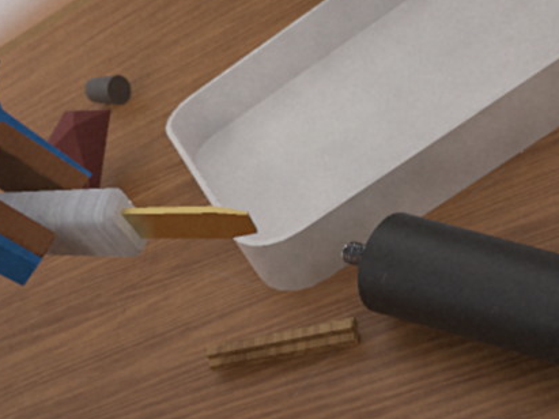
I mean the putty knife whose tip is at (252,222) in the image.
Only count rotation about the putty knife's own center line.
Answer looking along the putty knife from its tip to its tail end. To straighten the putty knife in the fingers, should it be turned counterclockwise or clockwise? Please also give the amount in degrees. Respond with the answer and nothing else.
clockwise, 8°
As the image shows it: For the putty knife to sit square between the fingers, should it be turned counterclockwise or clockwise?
clockwise
